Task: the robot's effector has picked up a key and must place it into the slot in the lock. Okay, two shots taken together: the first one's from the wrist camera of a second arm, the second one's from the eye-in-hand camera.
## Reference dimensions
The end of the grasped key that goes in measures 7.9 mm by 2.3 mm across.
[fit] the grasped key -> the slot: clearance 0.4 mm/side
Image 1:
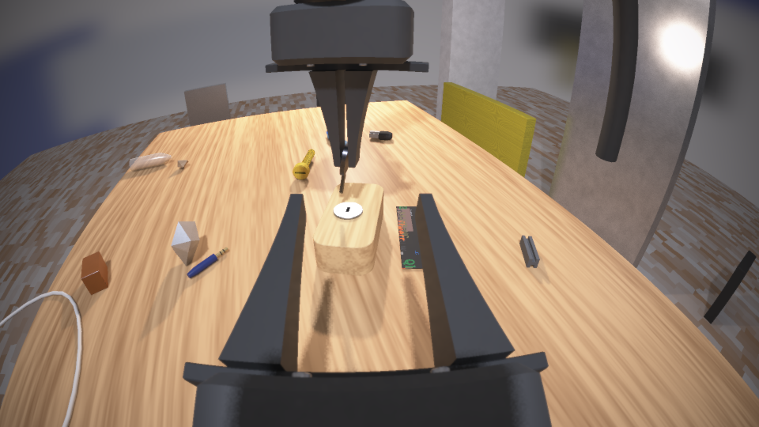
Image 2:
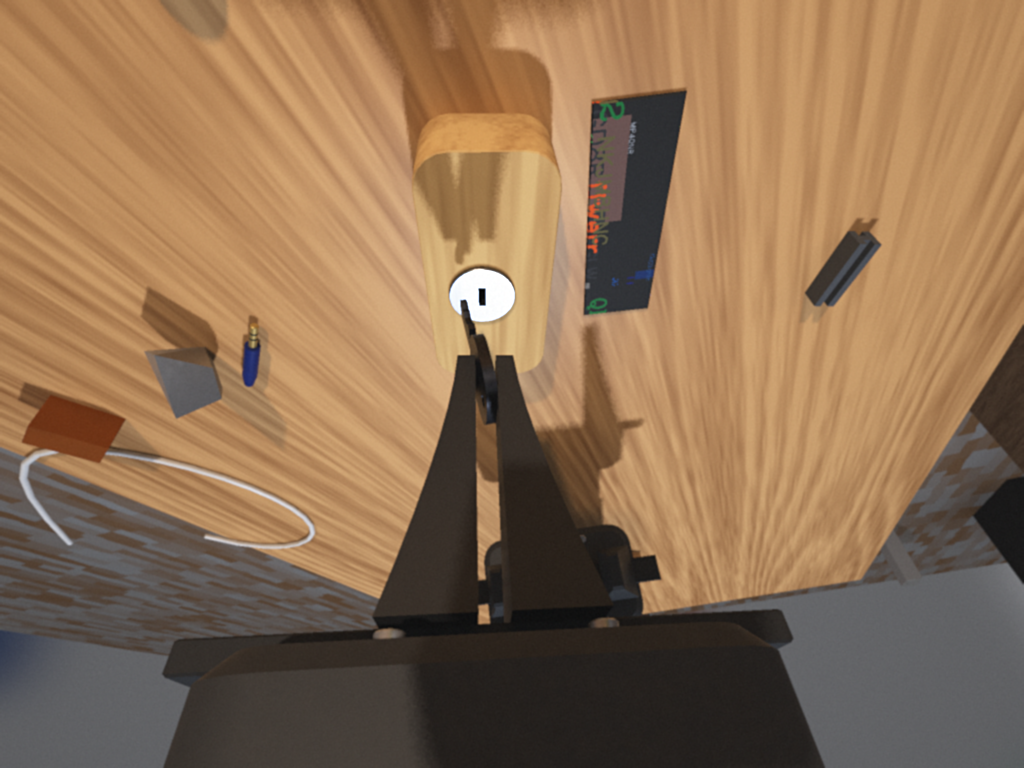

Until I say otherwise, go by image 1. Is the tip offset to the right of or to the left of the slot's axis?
Left

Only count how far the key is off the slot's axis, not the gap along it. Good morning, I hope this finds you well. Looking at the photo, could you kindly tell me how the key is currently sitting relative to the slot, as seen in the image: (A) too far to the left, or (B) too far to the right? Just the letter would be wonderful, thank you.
A
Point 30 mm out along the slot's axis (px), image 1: (346, 176)
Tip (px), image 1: (341, 192)

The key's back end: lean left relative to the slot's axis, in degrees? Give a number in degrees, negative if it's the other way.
-9

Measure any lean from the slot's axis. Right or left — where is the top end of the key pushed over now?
It is pushed over to the right.

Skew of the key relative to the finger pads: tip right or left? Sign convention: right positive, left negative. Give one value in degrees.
-11
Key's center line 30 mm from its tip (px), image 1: (345, 161)
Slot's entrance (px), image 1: (348, 209)
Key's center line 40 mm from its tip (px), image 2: (488, 399)

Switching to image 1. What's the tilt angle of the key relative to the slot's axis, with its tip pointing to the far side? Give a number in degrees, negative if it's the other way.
7

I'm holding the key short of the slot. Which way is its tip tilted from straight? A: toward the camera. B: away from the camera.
B
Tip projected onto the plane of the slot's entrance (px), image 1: (342, 204)
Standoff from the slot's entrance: 11.1 mm
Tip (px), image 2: (463, 301)
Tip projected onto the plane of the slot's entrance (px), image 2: (463, 280)
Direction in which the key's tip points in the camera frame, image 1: [-0.18, 0.76, 0.62]
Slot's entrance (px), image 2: (482, 297)
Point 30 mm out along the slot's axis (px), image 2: (484, 357)

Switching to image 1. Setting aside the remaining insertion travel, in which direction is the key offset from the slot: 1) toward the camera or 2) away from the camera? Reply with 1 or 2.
2
